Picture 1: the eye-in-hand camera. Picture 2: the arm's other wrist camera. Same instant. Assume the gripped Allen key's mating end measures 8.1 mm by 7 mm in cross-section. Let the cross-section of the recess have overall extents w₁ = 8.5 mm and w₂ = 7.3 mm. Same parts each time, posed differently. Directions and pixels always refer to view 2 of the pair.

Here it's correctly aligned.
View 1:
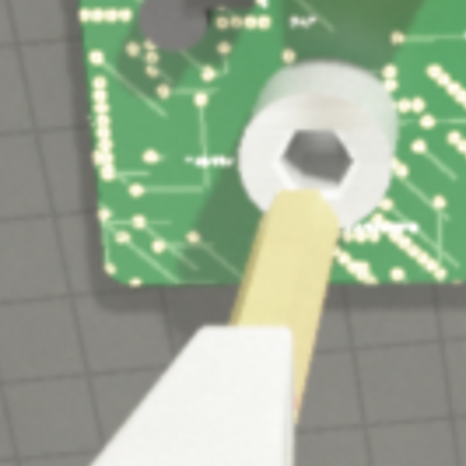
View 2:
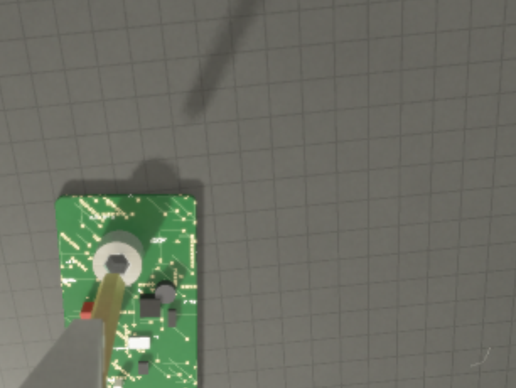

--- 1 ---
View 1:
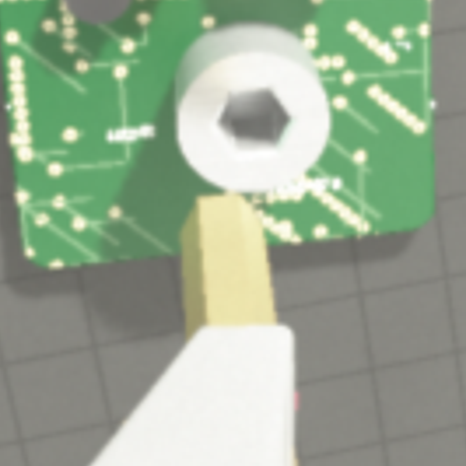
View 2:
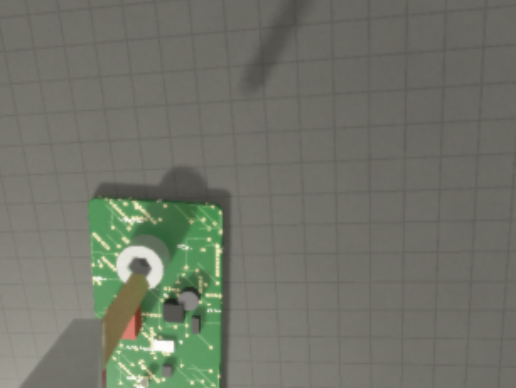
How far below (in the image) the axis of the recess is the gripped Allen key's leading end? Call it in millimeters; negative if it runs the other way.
-3.3
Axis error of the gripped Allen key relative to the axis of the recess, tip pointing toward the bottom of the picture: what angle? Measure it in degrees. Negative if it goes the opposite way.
0
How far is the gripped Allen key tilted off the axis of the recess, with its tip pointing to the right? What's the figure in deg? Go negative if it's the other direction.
-1
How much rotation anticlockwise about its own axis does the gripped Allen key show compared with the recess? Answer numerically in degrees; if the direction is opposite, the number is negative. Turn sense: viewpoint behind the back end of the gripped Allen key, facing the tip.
0
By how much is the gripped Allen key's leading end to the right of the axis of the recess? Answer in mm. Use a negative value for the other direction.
4.8
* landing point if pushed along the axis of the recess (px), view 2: (153, 260)

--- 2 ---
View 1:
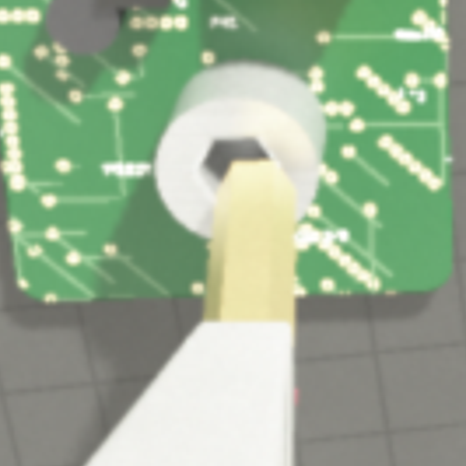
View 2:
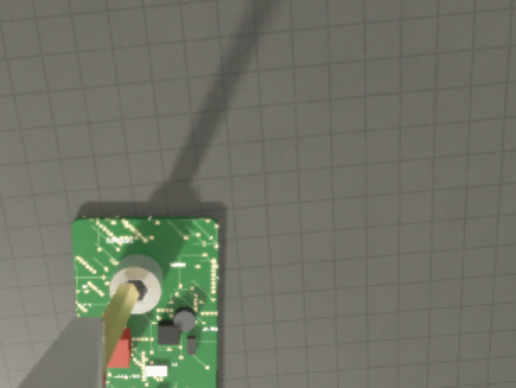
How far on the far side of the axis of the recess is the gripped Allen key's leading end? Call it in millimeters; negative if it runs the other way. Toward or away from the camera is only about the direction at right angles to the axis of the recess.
-0.1
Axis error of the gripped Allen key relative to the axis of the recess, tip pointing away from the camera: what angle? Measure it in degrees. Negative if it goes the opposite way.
2
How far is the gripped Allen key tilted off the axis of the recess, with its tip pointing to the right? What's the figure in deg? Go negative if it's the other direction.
5
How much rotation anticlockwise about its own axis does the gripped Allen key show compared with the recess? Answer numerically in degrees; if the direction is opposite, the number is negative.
0
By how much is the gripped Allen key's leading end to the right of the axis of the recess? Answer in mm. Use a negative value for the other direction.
-2.3
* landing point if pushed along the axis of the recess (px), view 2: (128, 289)
